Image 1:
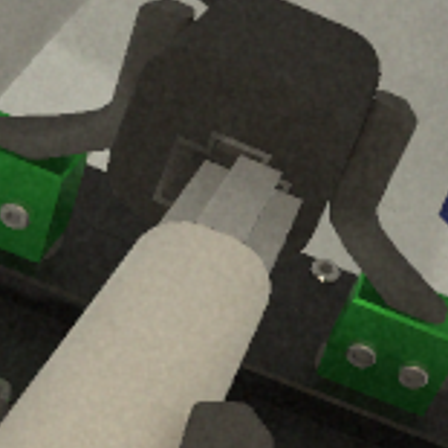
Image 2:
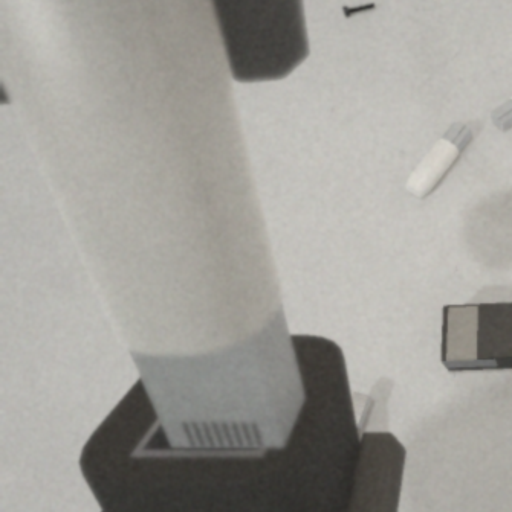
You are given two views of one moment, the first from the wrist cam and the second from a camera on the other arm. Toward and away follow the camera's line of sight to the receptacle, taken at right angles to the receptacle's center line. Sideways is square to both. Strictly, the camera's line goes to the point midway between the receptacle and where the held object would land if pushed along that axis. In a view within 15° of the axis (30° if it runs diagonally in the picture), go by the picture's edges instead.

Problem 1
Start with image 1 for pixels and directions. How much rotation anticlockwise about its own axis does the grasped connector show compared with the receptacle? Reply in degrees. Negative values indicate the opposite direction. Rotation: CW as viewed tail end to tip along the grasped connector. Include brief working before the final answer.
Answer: Across its tip, its midline runs from [196, 183] to [292, 223]
Matched to the receptacle, that would run from [196, 183] to [292, 223]
So it's rolled about 0°
Final answer: 0
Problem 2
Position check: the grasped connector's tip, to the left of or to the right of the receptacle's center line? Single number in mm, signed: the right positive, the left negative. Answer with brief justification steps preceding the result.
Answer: Tip at [244, 203], receptacle at [221, 191]
Gap along the axis ≈ 0.2 mm
Pushed straight in, it lands at [245, 202]
Its miss has a component of 25.7 px to the right
Scale that way ≈ 8.95 px/mm
Offset = 25.7 / 8.95 = 2.9 mm
Final answer: 2.9
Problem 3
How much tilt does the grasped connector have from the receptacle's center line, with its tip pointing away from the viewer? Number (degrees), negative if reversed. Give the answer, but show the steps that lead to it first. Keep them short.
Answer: Tip at [244, 203]
30 mm back along its center line: [140, 380]
If it were straight, that would be at [142, 374]
The difference has a component of 6.3 px away from the viewer
At about 10.33 px/mm, that's 6.3 / 10.33 = 0.6 mm
Its tail end leans asin(0.6 / 30) = 1° that way, so its tip points toward the viewer
Final answer: -1
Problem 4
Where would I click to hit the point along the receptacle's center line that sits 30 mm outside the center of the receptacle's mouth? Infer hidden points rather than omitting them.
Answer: [110, 358]
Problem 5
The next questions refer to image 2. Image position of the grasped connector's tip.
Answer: [242, 422]
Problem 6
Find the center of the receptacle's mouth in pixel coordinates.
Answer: [217, 422]
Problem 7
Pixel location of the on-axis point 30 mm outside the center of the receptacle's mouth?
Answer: [128, 169]
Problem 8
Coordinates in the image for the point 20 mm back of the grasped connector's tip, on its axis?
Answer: [191, 271]
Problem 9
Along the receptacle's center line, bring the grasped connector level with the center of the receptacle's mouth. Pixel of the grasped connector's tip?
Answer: [242, 423]
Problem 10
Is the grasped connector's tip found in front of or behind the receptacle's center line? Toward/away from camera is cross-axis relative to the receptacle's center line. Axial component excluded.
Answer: in front
